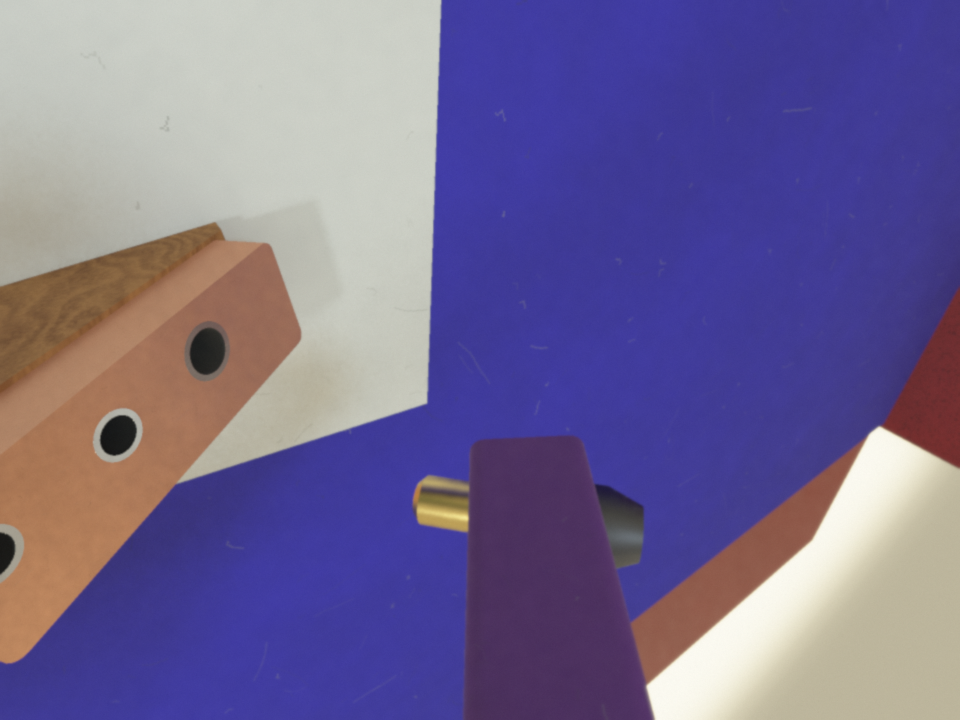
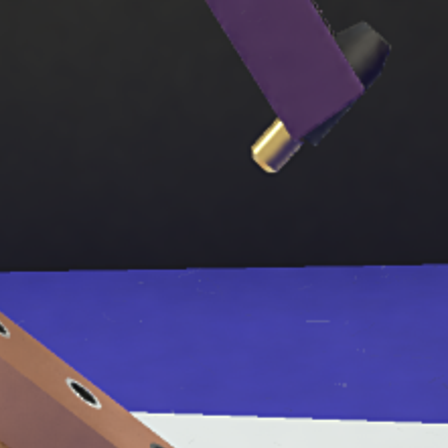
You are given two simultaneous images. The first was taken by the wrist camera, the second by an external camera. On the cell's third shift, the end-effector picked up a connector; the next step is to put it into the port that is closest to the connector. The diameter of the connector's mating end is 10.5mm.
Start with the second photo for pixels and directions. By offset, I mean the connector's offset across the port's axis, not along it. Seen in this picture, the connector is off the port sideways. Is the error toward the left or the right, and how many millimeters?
Toward the left, 2.9 mm

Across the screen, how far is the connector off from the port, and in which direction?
2.9 mm to the left

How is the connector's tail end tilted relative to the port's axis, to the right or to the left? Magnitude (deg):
3° right

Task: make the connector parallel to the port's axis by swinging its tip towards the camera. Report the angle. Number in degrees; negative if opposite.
1

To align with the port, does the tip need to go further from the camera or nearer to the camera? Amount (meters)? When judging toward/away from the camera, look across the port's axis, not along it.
0.0001 m nearer
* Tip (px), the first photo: [418, 498]
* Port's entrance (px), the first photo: [118, 435]
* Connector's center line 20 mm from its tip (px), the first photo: [509, 513]
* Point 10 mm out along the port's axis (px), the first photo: [149, 440]
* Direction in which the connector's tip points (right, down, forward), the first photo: [-0.97, -0.10, 0.22]
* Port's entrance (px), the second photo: [83, 393]
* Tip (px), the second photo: [260, 163]
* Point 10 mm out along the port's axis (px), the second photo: [103, 369]
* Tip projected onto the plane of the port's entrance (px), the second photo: [76, 387]
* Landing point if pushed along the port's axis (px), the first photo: [109, 441]
